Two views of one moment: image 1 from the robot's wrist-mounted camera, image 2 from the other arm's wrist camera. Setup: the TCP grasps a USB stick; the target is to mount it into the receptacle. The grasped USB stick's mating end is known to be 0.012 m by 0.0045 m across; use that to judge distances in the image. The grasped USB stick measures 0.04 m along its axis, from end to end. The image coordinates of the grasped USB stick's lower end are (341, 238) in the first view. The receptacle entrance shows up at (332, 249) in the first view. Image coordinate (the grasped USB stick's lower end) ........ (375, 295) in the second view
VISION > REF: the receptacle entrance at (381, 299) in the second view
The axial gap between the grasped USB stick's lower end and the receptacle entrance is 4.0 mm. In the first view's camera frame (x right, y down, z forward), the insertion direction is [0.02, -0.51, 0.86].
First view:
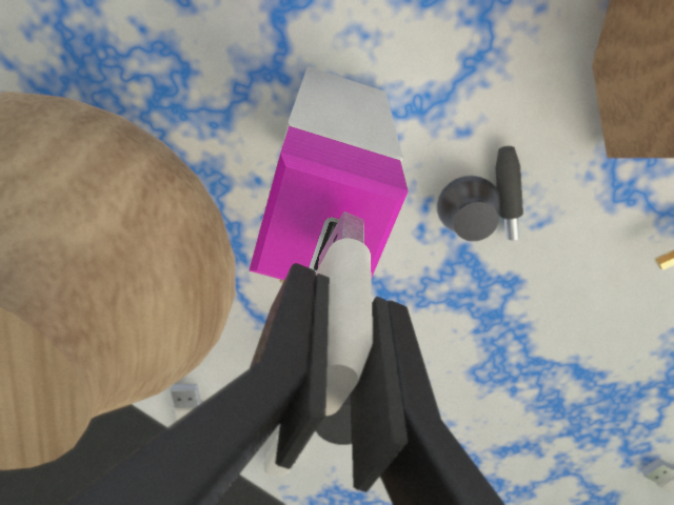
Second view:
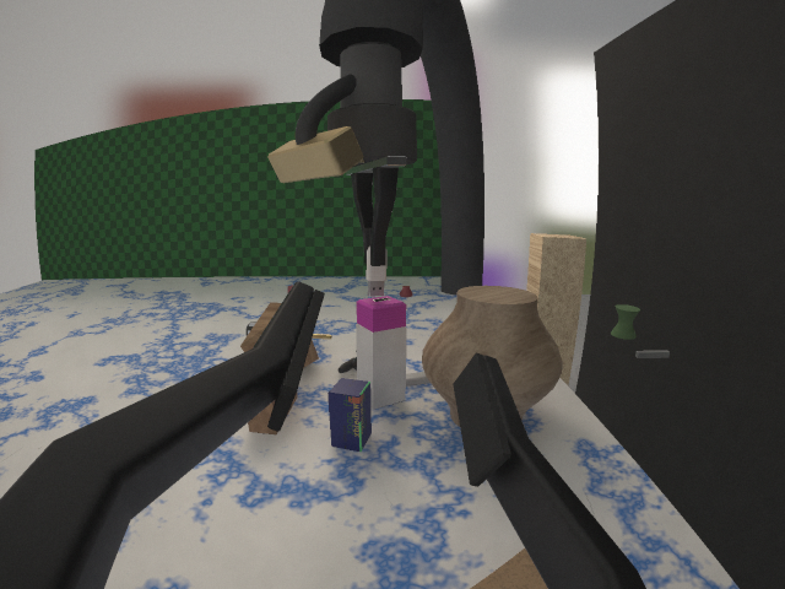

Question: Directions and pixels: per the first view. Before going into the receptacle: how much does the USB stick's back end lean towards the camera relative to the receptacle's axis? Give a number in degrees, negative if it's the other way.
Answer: -1
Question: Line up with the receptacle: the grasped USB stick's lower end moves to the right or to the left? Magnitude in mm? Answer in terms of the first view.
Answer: Left, 1.7 mm
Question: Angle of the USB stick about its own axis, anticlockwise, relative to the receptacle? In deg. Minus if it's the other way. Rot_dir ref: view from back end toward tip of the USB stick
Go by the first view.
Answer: -8
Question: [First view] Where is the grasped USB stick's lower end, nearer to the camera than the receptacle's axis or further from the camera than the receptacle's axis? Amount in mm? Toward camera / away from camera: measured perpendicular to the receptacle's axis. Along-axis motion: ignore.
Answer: Nearer, 5.0 mm
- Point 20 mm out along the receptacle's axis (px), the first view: (329, 306)
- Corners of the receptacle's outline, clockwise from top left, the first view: (329, 220), (353, 227), (335, 275), (312, 269)
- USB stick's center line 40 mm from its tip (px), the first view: (330, 390)
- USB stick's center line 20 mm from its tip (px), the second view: (376, 269)
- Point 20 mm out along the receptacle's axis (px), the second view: (381, 274)
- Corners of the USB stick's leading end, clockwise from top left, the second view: (367, 295), (381, 294), (384, 295), (369, 296)
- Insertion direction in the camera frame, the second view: [-0.01, 0.97, 0.23]
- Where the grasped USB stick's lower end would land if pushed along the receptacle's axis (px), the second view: (375, 300)
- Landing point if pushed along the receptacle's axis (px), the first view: (341, 228)
